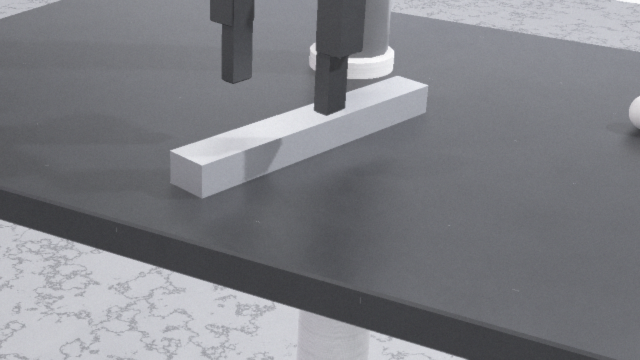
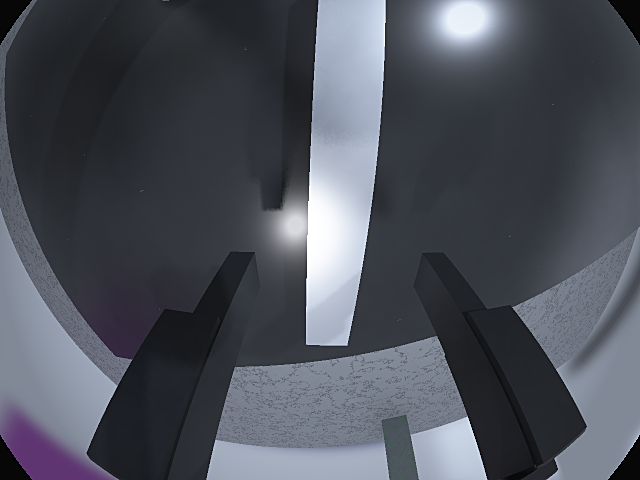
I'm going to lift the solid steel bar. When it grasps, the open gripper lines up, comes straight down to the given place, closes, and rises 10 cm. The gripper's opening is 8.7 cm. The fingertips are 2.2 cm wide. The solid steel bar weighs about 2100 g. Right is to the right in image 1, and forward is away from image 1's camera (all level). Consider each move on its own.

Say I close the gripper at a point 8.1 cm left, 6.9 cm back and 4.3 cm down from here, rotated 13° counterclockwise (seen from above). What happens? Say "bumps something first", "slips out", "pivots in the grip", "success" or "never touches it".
slips out

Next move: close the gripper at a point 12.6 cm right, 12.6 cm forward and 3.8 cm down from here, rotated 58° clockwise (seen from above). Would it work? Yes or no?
No

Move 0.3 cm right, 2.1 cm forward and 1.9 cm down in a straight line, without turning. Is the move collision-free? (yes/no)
yes
